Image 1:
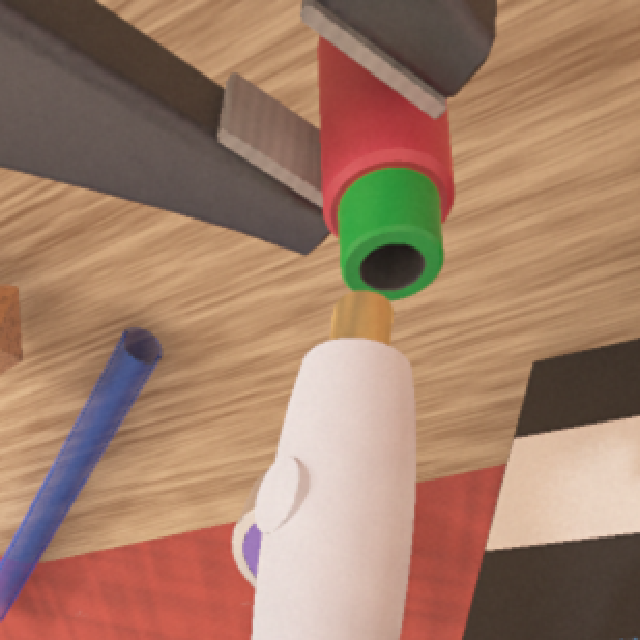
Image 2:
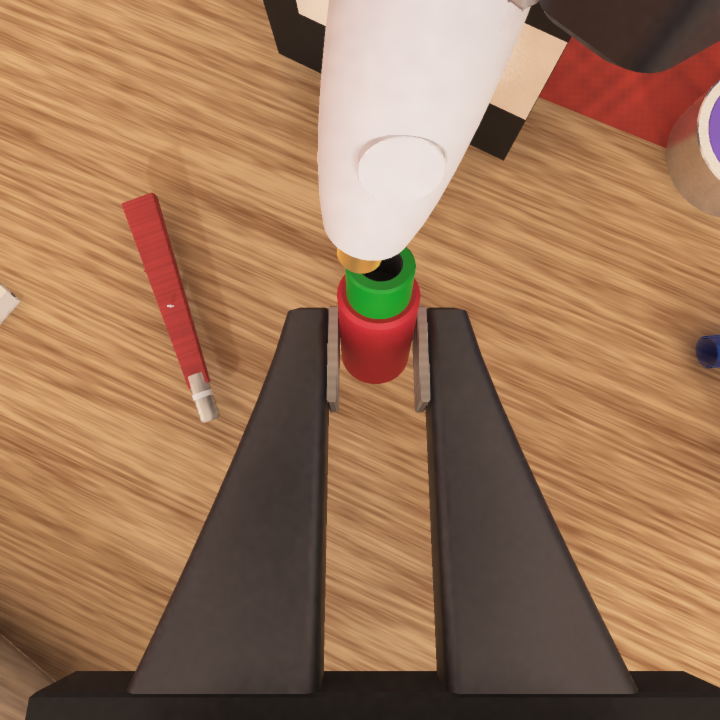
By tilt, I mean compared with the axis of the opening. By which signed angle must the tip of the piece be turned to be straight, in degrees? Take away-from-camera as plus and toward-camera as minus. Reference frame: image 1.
+5°

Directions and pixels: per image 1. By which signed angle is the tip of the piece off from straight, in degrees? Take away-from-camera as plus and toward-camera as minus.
-5°

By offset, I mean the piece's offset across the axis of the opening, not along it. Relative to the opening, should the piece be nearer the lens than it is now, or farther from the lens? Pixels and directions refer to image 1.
Farther

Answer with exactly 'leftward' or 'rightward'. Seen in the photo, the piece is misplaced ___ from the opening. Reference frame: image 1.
leftward

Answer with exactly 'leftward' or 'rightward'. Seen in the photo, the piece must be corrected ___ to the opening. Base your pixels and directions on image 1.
rightward

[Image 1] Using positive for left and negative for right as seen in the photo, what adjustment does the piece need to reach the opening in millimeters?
-2.9 mm

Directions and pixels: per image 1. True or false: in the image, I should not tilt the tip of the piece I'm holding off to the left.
False

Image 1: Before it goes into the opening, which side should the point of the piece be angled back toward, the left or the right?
It should be angled back toward the left.

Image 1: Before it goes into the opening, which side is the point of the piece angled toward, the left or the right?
It's angled toward the right.
